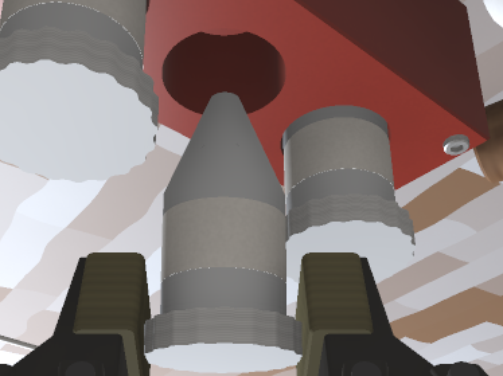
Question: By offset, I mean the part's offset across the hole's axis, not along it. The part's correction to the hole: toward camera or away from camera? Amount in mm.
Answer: Toward camera, 2.1 mm.
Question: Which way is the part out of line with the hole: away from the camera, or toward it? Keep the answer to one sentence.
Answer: It is out of line away from the camera.
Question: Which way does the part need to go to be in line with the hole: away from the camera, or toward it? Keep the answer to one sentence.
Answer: It needs to go toward the camera.
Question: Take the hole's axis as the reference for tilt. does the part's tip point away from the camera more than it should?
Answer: no
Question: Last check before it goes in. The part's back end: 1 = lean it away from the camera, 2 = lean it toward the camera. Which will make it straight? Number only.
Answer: 2
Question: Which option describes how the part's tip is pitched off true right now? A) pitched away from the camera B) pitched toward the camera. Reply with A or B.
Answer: B
